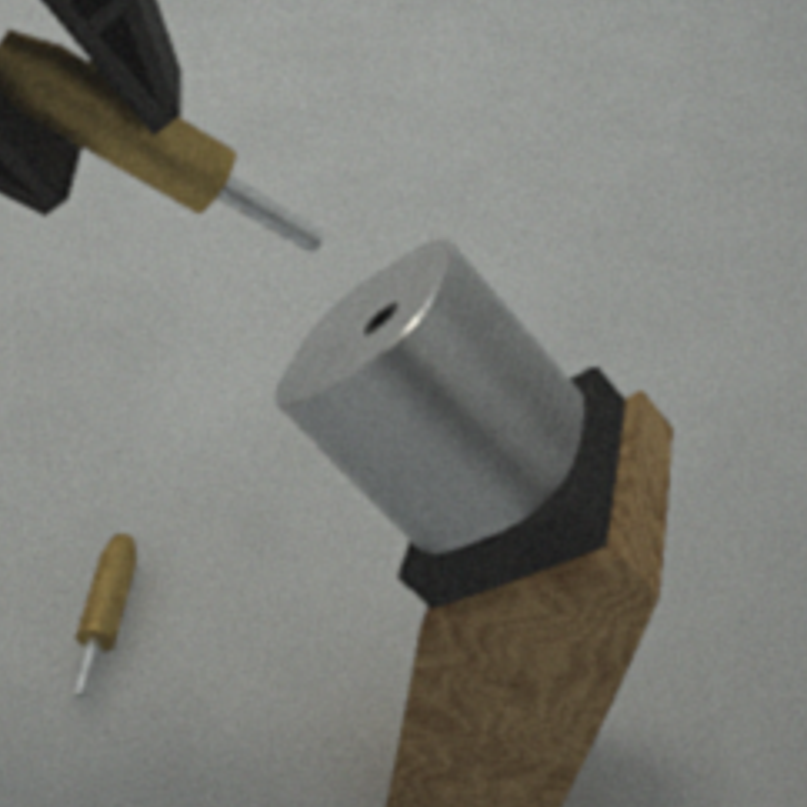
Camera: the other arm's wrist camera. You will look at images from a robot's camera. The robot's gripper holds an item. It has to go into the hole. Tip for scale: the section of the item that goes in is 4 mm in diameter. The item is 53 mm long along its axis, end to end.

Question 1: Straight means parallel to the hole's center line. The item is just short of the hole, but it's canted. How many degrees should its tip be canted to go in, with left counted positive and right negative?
+16°
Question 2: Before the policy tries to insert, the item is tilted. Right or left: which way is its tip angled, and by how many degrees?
Right, 16 degrees
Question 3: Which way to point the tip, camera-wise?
Toward the camera.
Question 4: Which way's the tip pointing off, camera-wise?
Away from the camera.
